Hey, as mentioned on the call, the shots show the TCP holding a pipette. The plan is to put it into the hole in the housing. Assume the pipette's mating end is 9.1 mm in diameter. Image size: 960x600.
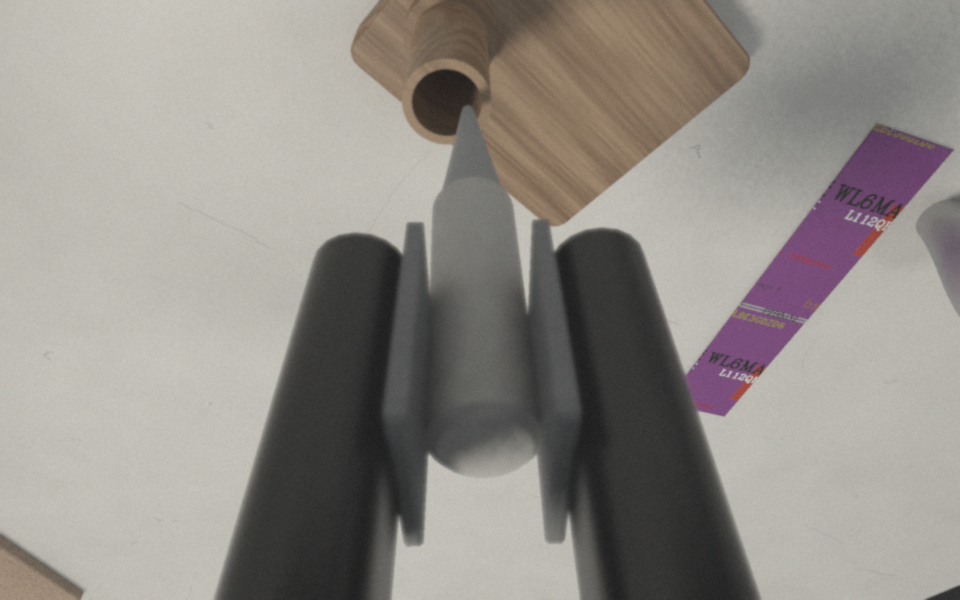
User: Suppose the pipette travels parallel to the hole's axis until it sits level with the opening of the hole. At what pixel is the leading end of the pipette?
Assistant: (467, 103)

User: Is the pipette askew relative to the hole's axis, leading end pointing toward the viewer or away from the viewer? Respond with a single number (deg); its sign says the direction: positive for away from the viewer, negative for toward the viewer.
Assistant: -0.7

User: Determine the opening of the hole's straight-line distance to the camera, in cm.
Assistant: 11.8 cm

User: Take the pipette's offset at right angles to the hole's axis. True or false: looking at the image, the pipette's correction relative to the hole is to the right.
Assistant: False

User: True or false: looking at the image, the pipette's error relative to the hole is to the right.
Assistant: True

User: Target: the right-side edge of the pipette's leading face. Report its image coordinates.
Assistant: (473, 110)

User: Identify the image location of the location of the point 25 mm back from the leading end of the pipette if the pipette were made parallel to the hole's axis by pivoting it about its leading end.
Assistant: (467, 189)

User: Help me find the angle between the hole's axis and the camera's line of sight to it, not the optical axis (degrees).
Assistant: 23.8

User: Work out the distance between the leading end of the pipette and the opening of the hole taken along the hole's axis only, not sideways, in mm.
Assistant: 3

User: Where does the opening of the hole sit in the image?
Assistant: (446, 103)
